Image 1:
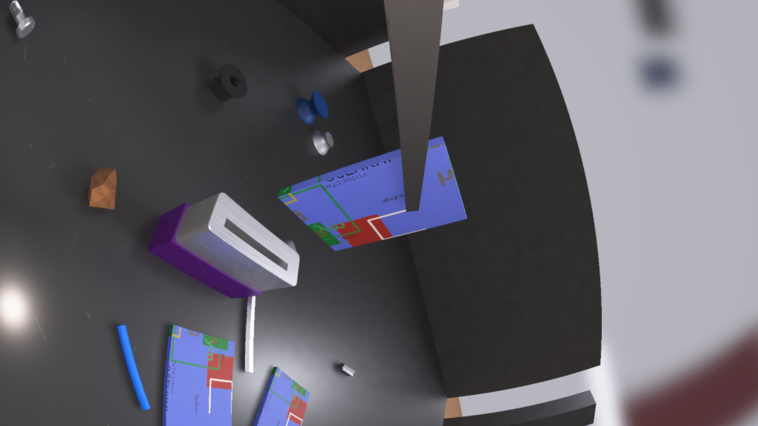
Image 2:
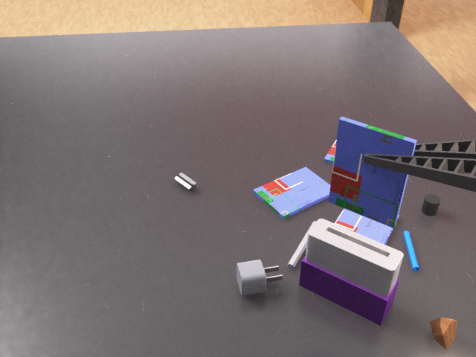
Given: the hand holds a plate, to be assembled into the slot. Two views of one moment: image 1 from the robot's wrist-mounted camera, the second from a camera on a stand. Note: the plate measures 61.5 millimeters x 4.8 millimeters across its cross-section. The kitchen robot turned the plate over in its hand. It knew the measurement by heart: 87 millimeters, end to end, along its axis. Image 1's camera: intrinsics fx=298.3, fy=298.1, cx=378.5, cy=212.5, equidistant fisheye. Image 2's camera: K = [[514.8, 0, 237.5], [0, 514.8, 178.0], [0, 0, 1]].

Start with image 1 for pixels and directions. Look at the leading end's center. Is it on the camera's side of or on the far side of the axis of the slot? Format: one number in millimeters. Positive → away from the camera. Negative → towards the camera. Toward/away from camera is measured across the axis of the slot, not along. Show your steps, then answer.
Image 1: leading end at [309, 224], slot at [259, 247]
Image 2: leading end at [361, 213], slot at [357, 241]
Let g be the gap along the axis, d the offset away from image 1's camera, and s the offset downward in image 1
s ≈ -6.0 mm
In image 1 it looks 32.5 mm out along the axis: 0.75 g + 0.66 d + 0.01 s = 32.5
In image 2 it looks -1.2 mm across the axis (right is positive): -0.93 d - 0.37 s = -1.2
Solving: g = 40.2 mm, d = 3.7 mm
So: 3.7
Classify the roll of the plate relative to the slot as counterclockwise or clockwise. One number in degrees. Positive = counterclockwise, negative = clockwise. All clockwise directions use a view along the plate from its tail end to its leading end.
0
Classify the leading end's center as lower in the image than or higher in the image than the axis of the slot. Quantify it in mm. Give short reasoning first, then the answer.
Leading end at [309, 224], slot at [259, 247]
Gap along the axis ≈ 40.1 mm
Pushed straight in, it lands at [260, 237]
Its miss has a component of 9.2 px up in the image
Scale that way ≈ 1.53 px/mm
Offset = 9.2 / 1.53 = 6.0 mm
So: 6.0 mm higher
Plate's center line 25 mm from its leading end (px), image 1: [346, 213]
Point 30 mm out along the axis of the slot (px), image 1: [295, 238]
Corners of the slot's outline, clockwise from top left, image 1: [226, 217], [288, 263], [287, 271], [223, 226]
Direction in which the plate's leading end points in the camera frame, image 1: [-0.92, 0.25, 0.29]
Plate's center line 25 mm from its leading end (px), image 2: [365, 191]
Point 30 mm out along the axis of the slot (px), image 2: [361, 217]
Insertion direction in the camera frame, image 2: [0.00, 0.80, 0.61]
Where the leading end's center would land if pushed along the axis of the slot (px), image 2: [354, 246]
